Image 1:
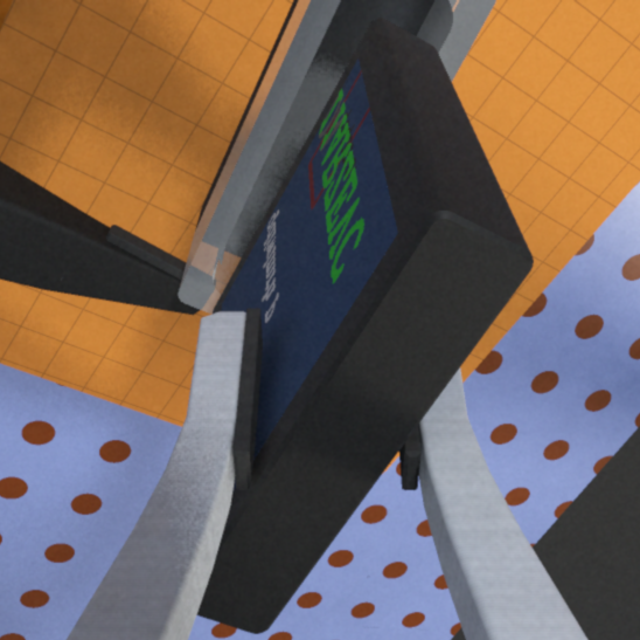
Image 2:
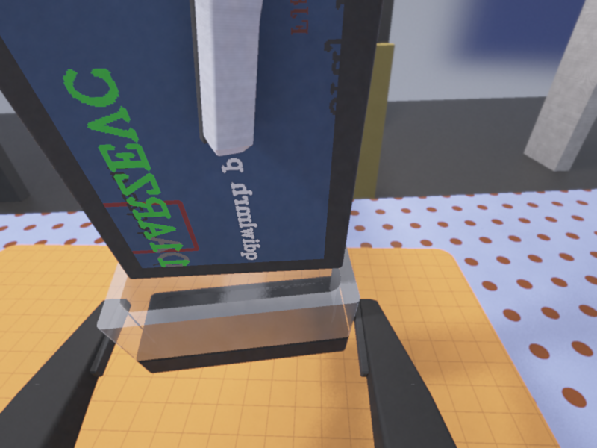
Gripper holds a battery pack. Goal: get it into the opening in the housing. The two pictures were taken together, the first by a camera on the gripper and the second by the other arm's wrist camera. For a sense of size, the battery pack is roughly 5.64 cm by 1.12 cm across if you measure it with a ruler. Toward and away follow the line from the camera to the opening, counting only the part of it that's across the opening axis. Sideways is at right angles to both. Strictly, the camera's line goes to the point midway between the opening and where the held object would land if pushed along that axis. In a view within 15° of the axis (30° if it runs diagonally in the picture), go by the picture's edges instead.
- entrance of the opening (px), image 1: x=324, y=158
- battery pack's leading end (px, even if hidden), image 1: x=317, y=192
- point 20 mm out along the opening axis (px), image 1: x=323, y=208
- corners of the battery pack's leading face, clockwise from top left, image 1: x=376, y=18, x=436, y=51, x=267, y=336, x=213, y=313
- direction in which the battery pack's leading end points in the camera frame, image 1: [-0.04, -0.55, 0.84]
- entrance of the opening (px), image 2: x=234, y=275
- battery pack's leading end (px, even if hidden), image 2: x=238, y=257
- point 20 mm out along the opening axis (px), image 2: x=221, y=231
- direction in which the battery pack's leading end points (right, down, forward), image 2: [0.00, 0.71, 0.71]
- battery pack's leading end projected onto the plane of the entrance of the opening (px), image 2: x=243, y=274
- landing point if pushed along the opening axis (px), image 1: x=317, y=172
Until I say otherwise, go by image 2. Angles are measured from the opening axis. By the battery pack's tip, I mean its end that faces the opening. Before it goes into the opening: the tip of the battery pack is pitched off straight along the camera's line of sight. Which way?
Toward the lens
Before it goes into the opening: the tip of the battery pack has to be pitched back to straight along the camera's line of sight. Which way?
Away from the lens
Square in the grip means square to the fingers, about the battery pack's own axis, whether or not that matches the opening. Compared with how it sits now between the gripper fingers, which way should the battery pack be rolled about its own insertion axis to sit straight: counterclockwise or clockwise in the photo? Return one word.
counterclockwise
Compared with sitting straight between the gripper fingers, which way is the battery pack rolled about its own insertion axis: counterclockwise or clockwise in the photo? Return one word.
clockwise
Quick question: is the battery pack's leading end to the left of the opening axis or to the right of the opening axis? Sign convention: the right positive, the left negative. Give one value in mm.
2.5
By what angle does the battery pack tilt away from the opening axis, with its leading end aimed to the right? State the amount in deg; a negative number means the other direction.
-0.8
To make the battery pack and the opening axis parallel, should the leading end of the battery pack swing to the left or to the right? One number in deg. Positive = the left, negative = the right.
-0.8
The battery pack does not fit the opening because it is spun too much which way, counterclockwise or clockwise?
clockwise
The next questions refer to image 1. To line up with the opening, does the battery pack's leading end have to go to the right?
yes
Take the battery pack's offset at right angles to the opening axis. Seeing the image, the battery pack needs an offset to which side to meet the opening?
The right
